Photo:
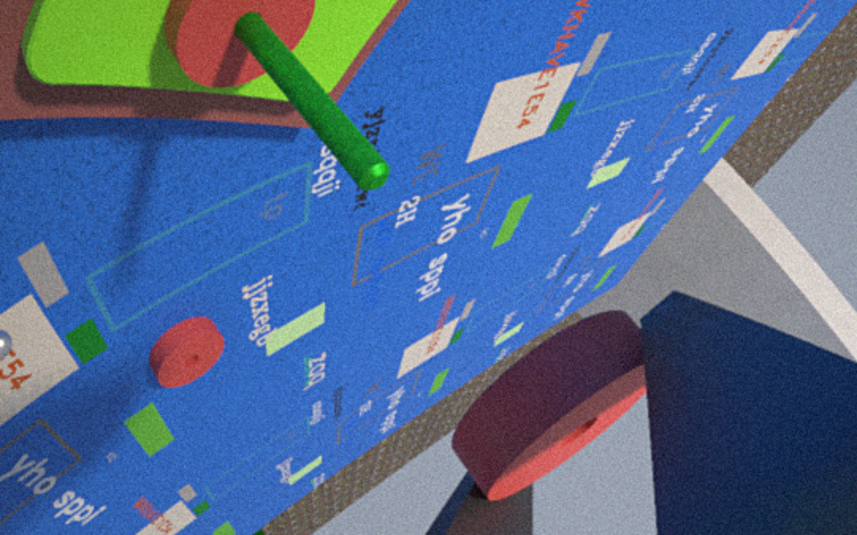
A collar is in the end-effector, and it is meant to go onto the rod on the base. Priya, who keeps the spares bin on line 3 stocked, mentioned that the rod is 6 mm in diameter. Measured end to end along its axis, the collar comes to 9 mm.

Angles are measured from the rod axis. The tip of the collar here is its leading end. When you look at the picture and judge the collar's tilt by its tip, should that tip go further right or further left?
The tip should go further left.
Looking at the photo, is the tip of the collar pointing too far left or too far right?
It's pointing too far right.
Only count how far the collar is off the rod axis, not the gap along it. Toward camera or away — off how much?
2.6 mm toward the camera.
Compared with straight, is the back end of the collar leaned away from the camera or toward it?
Toward the camera
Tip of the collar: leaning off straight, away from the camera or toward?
Away
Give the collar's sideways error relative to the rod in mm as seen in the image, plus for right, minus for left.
-0.6 mm
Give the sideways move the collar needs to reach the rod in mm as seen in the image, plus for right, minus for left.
+0.6 mm
